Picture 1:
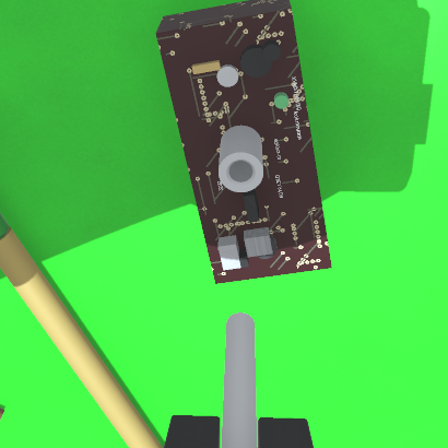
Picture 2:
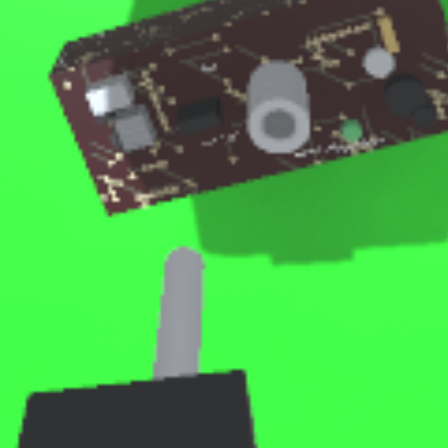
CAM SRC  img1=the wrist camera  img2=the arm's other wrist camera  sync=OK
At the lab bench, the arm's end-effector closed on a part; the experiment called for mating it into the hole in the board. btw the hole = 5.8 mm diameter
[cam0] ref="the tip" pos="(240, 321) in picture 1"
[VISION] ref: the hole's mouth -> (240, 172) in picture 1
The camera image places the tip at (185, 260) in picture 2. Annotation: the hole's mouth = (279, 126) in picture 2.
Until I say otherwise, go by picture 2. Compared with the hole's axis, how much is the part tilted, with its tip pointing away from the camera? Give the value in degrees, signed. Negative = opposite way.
0

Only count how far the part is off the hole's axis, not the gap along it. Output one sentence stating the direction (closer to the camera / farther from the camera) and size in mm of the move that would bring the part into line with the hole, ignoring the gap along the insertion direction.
Move it 2.6 mm closer to the camera.

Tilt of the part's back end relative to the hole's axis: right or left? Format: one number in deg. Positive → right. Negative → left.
1
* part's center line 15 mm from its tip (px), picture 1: (239, 376)
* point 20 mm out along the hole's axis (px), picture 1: (240, 216)
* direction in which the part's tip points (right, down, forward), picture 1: [0.05, -0.38, 0.93]
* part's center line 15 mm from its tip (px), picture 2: (179, 332)
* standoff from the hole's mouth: 36.5 mm
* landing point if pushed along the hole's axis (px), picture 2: (200, 134)
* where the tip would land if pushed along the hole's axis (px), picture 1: (241, 223)

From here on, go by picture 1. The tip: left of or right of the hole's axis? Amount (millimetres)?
right, 0.2 mm
